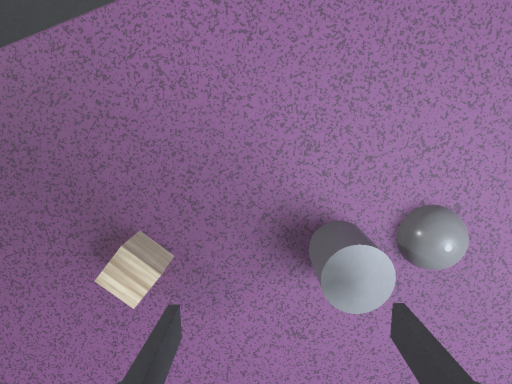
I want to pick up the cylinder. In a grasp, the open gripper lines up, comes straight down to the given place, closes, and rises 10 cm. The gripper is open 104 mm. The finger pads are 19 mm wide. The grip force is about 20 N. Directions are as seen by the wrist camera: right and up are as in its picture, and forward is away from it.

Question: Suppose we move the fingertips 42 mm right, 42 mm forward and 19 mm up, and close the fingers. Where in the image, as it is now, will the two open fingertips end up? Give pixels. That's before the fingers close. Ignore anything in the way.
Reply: [262, 263] and [429, 262]

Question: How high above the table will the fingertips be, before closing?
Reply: 30 mm

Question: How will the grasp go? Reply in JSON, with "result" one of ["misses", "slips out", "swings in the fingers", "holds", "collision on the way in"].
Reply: {"result": "holds"}
